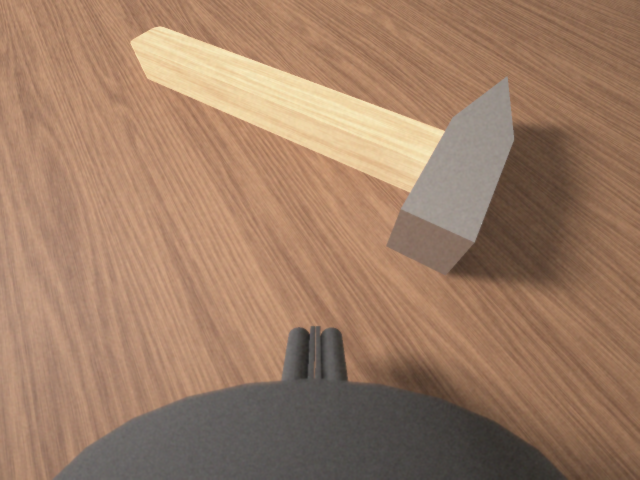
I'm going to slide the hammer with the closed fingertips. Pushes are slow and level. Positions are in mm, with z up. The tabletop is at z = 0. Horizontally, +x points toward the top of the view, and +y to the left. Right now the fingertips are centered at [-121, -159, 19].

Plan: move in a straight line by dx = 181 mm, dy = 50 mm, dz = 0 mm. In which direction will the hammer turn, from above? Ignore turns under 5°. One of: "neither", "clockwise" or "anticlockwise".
clockwise

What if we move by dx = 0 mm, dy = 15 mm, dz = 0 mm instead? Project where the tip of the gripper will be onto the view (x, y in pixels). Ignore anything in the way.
[275, 338]

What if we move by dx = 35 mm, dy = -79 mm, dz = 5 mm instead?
[508, 248]

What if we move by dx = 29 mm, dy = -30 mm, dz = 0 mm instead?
[388, 266]

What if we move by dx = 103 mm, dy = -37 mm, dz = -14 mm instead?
[381, 161]

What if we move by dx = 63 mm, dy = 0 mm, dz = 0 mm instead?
[316, 200]

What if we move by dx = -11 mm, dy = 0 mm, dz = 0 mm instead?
[315, 370]

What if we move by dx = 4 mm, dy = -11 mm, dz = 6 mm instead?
[345, 322]
